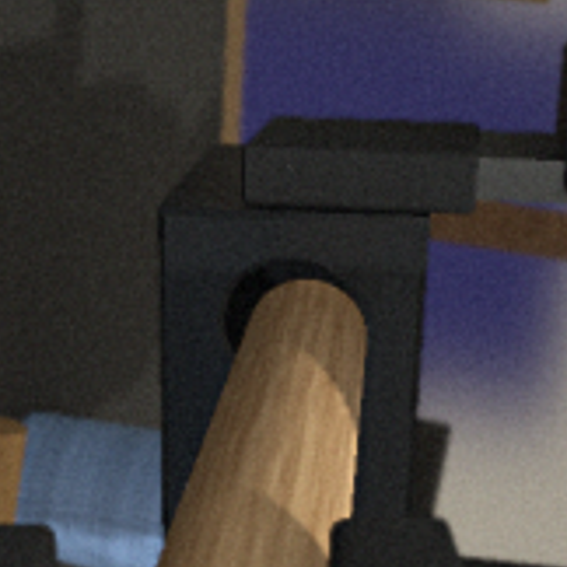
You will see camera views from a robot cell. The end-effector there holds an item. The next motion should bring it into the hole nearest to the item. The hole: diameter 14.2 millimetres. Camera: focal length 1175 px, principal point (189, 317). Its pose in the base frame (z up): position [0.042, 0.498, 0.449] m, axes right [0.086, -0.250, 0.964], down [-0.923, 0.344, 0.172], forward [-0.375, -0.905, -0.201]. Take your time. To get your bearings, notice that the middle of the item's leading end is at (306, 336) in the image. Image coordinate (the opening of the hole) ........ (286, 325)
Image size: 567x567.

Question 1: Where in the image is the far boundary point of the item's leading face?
(293, 388)
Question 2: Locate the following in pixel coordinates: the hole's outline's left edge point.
(224, 308)
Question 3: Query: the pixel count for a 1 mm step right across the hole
9.1
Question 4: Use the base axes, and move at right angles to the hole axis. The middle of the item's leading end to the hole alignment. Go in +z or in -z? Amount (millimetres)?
2 mm -z
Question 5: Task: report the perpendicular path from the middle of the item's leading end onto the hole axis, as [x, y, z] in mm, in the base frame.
[-0.7, 0.2, -2.5]
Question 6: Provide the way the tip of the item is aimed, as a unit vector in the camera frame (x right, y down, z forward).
[0.17, -0.32, 0.93]
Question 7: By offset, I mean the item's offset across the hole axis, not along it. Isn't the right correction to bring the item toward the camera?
No
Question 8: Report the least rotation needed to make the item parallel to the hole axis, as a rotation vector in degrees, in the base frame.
[0, 0, 0]
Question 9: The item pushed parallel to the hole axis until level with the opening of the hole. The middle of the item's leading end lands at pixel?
(310, 321)
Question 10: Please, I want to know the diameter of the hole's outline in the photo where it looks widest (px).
129
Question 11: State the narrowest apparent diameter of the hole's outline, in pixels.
120
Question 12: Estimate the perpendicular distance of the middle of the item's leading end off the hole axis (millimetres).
3
